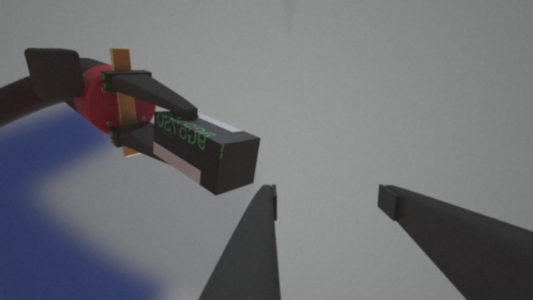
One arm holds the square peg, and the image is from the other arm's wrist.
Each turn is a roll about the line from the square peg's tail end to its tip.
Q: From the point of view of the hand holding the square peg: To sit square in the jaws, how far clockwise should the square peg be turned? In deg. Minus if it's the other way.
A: 6
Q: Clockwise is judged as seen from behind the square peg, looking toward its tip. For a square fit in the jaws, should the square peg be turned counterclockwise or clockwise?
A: Clockwise
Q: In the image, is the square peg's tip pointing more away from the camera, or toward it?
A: Toward
